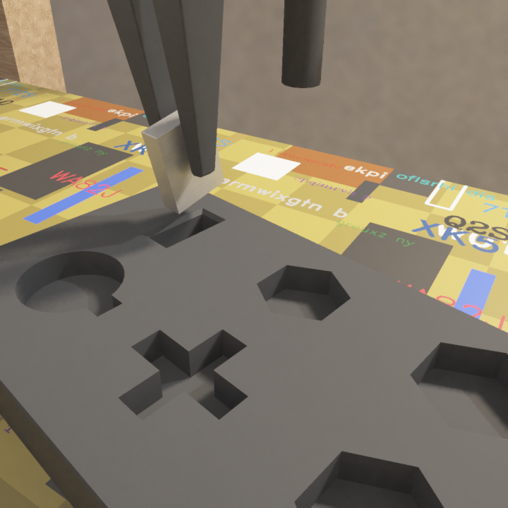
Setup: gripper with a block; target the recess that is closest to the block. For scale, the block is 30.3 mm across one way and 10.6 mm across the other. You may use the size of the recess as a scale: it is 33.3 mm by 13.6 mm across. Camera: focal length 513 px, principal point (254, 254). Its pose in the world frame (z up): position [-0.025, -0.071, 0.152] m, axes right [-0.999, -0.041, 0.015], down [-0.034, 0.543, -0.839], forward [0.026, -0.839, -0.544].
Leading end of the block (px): (195, 193)
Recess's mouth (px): (185, 226)
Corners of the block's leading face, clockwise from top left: (164, 206), (209, 174), (224, 181), (179, 214)
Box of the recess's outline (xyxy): [148, 210, 220, 245]
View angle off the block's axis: 54.3°
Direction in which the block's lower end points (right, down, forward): [0.13, 0.71, 0.69]
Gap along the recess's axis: 11.9 mm
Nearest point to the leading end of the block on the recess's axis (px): (184, 204)
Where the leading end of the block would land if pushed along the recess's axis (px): (196, 215)
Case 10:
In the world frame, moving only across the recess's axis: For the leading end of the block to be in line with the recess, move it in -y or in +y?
+y
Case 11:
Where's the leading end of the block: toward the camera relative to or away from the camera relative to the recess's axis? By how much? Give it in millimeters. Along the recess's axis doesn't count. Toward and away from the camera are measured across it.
10.9 mm away
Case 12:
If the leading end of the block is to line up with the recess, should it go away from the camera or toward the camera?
Toward
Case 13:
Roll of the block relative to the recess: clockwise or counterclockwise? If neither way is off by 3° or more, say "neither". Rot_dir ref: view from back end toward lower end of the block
neither
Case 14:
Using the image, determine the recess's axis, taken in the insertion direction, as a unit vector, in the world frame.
[0.00, 0.00, -1.00]
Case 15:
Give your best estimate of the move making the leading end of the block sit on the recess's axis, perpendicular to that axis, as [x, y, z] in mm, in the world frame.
[3.6, 11.7, 0.0]
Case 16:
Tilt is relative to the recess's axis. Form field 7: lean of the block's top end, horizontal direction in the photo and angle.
Left, 9.6°
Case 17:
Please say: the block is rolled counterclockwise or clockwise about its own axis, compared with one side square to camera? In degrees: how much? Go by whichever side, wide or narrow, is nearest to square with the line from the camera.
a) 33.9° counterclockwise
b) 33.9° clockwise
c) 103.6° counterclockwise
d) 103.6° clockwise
a
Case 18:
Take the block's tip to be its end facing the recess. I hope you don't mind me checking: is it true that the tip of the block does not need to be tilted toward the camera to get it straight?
No
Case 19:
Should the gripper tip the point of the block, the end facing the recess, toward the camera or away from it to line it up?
Toward the camera
